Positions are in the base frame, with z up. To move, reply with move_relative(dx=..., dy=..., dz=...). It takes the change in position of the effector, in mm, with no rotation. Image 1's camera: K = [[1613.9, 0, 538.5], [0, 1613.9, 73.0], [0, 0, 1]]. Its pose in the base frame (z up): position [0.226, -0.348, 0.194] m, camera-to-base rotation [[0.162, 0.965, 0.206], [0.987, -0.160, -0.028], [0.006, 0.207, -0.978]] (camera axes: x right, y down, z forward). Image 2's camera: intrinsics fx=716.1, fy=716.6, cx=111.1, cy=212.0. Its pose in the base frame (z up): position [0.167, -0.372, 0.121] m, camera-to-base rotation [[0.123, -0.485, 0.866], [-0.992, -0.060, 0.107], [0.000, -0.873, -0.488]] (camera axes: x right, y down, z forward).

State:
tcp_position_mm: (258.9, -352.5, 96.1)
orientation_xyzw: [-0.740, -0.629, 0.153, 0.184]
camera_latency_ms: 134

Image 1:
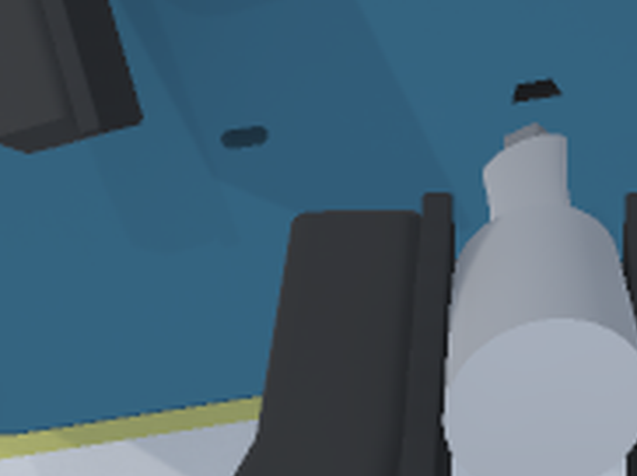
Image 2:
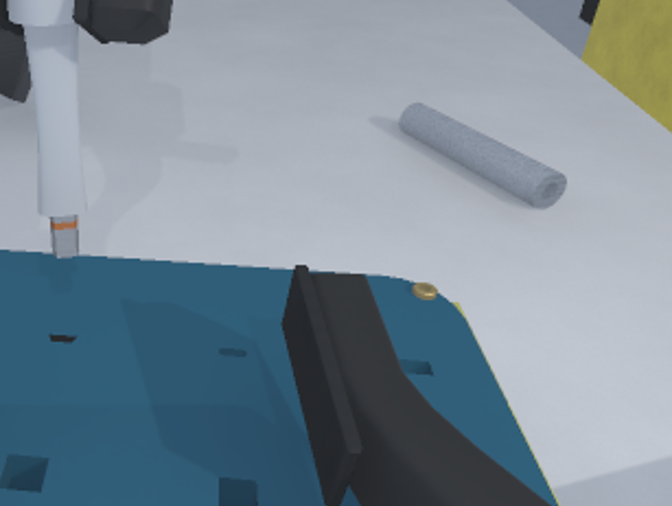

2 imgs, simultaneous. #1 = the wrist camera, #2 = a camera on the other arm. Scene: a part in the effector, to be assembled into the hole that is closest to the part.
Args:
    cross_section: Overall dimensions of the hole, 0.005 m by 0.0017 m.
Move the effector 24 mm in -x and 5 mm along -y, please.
move_relative(dx=-24.0, dy=-5.0, dz=0.0)
